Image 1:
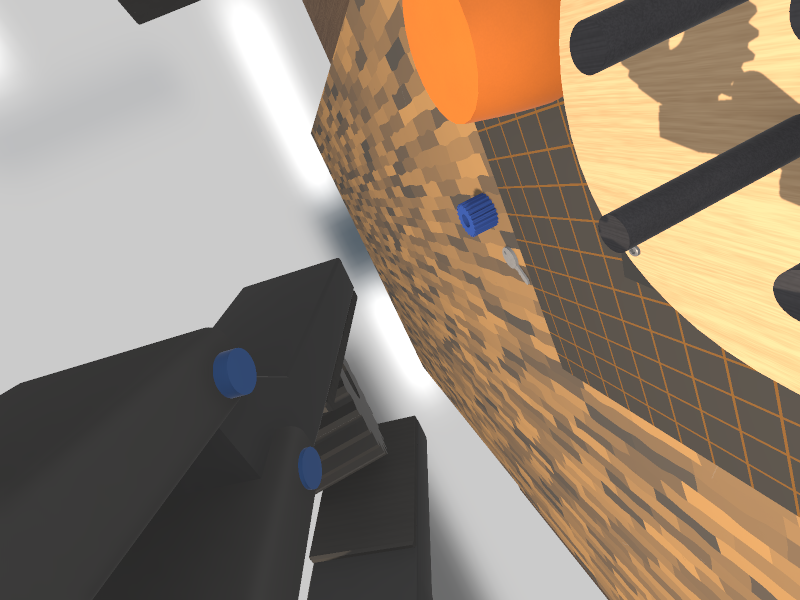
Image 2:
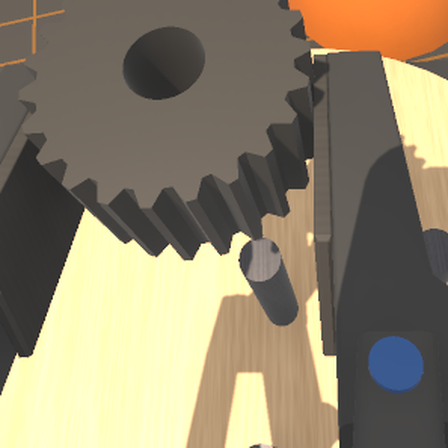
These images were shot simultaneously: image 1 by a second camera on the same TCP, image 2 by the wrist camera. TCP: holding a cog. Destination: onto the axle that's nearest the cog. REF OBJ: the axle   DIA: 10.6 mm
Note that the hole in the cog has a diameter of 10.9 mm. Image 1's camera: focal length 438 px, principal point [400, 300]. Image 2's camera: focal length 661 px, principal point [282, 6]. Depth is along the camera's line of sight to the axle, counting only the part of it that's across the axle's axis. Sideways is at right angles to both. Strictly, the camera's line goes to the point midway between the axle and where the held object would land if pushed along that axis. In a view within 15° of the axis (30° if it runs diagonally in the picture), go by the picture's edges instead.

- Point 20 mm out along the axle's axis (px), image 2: [249, 235]
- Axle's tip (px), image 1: [613, 234]
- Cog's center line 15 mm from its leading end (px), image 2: [176, 88]
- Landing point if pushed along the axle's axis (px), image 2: [257, 258]
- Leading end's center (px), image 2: [198, 134]
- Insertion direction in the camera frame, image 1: [0.88, -0.46, 0.12]
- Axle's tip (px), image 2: [259, 258]
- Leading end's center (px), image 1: [349, 377]
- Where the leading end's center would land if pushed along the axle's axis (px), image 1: [613, 236]
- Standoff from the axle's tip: 74.8 mm
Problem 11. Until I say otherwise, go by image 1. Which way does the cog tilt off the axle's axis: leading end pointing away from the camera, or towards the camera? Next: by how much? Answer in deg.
1° towards
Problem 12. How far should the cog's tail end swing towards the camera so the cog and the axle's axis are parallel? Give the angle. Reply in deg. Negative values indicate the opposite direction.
1
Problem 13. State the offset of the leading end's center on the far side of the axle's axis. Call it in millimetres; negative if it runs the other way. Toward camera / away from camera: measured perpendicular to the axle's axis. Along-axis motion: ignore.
0.5
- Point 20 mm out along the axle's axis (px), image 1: [546, 269]
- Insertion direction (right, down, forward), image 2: [0.09, 0.57, 0.82]
